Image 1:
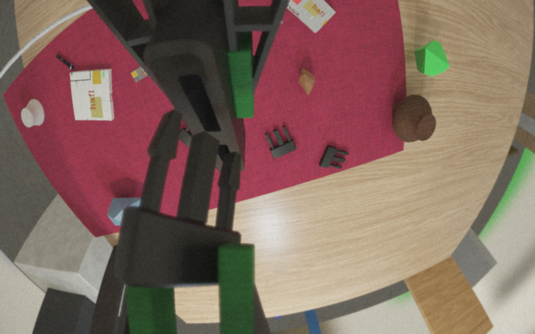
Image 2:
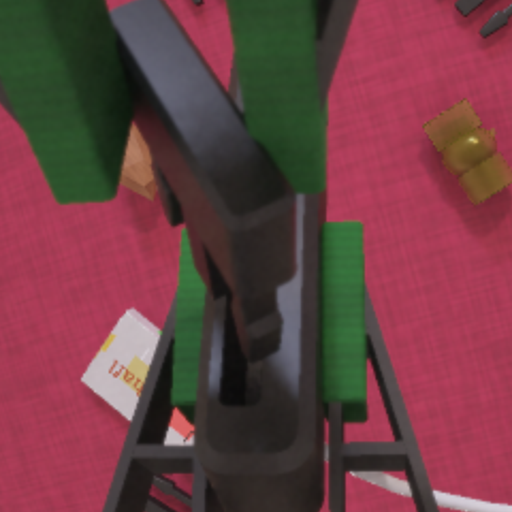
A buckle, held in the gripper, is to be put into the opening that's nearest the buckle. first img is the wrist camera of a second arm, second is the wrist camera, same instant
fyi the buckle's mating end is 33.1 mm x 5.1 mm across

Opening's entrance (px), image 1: (203,108)
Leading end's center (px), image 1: (206,136)
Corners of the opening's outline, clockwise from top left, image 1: (176,76), (199,73), (221,131), (205,131)
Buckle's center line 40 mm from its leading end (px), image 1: (185,278)
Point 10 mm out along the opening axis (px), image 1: (199,137)
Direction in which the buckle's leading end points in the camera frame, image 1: [0.08, -0.93, 0.36]
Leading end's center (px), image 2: (219,277)
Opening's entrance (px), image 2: (245,308)
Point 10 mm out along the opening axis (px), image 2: (236,273)
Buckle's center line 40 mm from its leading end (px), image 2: (190,101)
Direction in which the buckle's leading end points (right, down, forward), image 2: [-0.06, 0.40, 0.91]
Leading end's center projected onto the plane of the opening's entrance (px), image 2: (229,314)
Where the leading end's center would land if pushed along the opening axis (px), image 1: (209,106)
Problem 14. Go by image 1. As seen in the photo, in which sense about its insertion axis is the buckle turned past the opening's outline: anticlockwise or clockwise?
anticlockwise
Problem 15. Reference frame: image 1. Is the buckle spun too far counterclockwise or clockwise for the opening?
Counterclockwise
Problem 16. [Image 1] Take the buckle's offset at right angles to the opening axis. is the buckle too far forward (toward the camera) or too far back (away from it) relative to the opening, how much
too far forward, 1.6 mm
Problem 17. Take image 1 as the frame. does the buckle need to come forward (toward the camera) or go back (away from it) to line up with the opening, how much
back, 1.6 mm
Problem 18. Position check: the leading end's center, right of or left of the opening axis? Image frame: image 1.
Right
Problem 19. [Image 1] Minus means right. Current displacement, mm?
-2.1 mm
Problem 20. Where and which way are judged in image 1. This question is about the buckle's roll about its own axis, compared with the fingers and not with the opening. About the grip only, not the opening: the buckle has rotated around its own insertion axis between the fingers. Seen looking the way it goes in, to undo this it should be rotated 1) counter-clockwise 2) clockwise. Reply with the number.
2
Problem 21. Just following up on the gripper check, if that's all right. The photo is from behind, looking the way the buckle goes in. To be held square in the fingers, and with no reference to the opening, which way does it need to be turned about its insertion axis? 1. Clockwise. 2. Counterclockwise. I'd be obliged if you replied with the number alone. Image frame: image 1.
1
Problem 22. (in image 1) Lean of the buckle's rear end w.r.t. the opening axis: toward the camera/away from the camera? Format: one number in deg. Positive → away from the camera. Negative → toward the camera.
-4
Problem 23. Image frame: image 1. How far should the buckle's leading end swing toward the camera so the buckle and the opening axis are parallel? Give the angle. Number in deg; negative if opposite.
4
